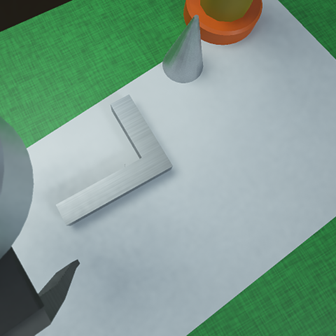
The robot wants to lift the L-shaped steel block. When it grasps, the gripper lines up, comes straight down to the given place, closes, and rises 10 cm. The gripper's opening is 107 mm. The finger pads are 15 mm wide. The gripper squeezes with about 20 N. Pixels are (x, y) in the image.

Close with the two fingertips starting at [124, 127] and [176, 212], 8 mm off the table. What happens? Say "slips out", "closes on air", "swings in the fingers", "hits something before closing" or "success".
hits something before closing
